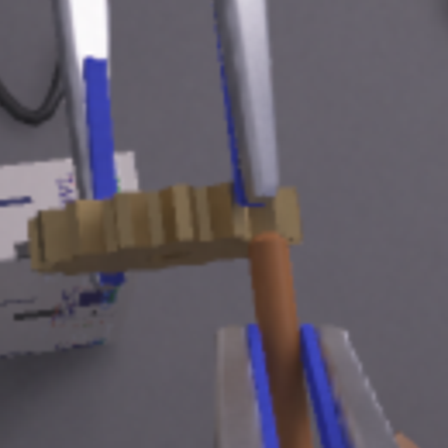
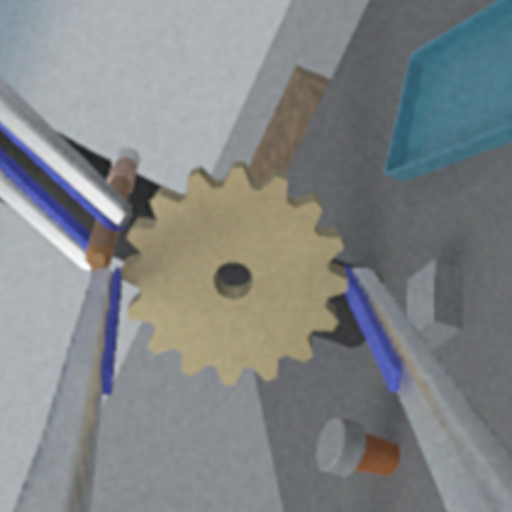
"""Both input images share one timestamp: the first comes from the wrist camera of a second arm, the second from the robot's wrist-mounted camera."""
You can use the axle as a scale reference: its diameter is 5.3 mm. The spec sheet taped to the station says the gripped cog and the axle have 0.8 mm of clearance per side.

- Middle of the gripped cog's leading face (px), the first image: (167, 256)
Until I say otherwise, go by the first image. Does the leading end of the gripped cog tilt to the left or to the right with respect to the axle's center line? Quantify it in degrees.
Right, 0.3°
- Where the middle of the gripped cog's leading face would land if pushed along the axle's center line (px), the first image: (170, 278)
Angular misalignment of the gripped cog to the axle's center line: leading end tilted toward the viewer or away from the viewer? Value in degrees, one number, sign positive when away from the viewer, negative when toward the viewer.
+6.7
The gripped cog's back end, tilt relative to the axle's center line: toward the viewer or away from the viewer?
Toward
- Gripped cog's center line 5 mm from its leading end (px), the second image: (233, 276)
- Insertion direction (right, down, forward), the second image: [0.01, -0.20, 0.98]
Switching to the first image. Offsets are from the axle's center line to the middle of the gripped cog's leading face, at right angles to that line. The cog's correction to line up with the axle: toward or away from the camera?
Toward
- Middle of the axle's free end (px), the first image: (266, 235)
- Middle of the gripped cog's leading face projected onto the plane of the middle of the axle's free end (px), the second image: (234, 262)
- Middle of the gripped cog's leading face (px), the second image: (235, 268)
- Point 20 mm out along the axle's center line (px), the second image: (85, 301)
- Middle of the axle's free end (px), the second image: (97, 260)
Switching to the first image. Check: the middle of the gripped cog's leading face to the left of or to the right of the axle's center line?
Left
